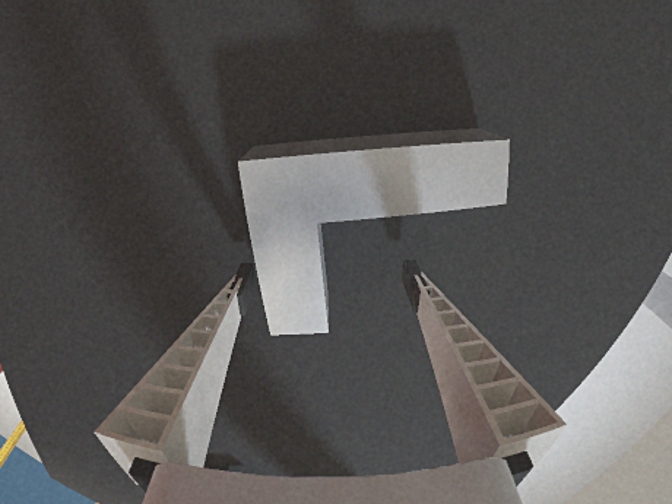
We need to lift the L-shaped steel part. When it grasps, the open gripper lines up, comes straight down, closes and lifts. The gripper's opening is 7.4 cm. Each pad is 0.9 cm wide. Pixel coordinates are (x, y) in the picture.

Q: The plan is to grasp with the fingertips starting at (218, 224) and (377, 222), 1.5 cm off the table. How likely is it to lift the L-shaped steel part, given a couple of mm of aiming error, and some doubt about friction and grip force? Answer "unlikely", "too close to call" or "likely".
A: too close to call
